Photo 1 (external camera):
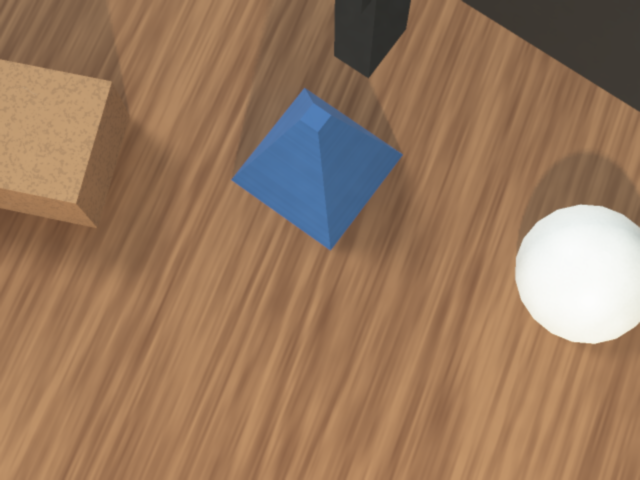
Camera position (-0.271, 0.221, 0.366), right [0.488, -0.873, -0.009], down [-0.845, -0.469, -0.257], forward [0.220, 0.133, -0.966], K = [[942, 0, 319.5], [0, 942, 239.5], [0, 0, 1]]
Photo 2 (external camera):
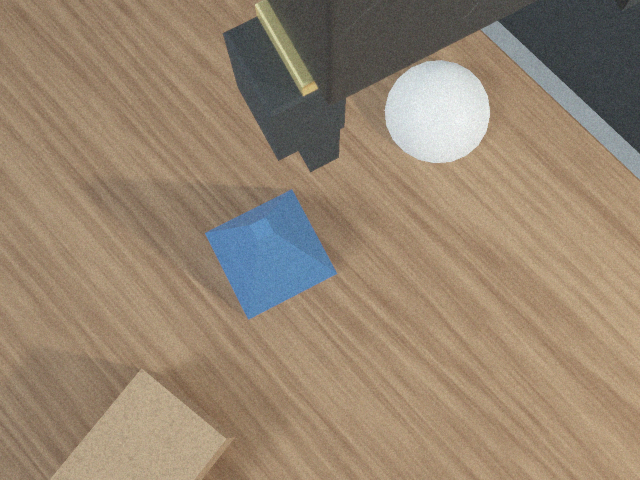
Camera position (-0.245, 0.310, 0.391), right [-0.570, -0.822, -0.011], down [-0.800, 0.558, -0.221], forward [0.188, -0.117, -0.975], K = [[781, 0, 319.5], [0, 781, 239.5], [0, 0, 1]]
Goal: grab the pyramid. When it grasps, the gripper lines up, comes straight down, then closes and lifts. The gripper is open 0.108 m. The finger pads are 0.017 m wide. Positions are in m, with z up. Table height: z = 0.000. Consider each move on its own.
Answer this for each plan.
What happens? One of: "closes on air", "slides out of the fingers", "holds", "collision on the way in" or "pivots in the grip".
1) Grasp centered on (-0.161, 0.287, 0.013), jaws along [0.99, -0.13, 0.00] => holds
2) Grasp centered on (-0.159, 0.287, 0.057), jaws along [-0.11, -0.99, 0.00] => closes on air
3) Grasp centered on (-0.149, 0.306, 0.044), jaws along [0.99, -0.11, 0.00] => closes on air
